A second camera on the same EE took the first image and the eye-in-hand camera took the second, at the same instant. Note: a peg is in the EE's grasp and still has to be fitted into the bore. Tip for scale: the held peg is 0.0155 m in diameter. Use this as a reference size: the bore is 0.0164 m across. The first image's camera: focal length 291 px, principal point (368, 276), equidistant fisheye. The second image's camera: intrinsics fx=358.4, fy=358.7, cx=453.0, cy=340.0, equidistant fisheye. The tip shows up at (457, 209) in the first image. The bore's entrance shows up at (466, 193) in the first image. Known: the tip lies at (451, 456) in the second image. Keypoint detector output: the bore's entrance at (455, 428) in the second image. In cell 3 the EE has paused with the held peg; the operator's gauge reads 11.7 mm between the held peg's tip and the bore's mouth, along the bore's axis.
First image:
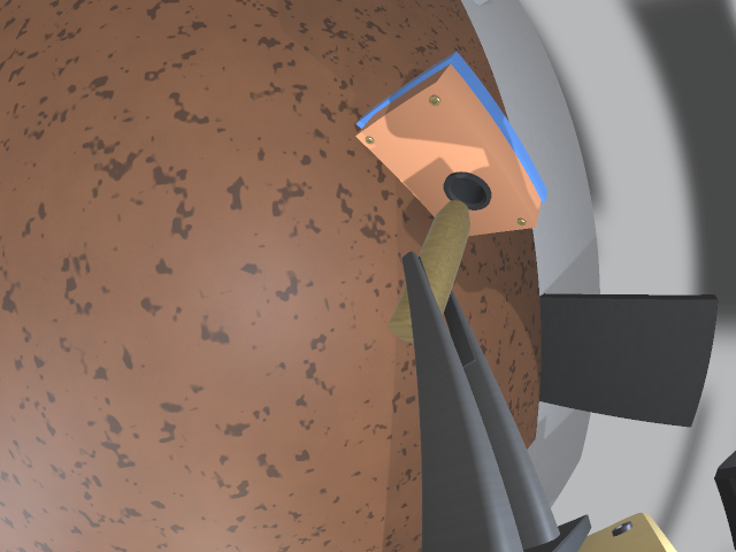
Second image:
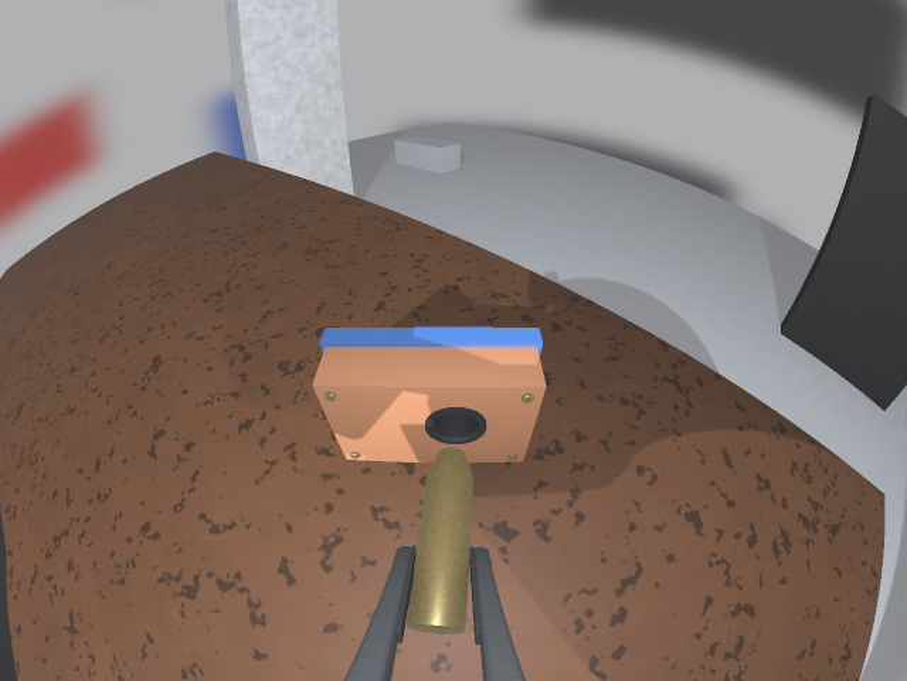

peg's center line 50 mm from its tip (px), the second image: (439, 595)
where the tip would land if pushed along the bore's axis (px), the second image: (451, 429)
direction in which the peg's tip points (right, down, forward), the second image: [0.07, -0.57, 0.82]
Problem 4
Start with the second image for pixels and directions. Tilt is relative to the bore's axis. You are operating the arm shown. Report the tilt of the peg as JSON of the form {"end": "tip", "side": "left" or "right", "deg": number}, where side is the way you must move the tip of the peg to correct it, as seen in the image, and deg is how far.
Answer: {"end": "tip", "side": "left", "deg": 4}
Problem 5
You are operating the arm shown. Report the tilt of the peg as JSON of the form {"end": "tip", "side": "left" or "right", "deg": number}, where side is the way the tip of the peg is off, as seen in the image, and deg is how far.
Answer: {"end": "tip", "side": "right", "deg": 4}
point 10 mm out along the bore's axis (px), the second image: (455, 452)
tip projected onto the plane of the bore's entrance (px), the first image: (464, 191)
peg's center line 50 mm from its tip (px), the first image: (420, 307)
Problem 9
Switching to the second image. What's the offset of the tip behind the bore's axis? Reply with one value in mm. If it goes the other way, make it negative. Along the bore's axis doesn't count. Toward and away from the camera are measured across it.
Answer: 0
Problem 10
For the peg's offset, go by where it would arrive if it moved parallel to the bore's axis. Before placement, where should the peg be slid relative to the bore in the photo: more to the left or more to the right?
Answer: It should be slid more to the right.
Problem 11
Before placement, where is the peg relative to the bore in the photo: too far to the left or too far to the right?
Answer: It's too far to the left.
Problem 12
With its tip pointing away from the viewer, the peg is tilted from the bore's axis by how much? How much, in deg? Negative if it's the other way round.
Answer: 8
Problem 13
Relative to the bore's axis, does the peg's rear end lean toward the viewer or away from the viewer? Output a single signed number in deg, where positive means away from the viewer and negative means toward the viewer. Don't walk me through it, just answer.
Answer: -8
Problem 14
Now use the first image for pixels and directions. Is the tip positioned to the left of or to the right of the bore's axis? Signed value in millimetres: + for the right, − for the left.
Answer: -1
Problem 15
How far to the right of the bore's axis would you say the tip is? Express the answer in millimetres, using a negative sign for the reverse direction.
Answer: -1
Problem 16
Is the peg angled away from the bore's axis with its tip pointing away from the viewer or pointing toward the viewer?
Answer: away
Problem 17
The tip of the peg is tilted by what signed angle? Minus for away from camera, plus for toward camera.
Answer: -9°
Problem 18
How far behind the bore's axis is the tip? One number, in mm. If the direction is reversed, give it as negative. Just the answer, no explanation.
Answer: -1
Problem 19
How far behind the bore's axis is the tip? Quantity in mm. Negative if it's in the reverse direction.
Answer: -1
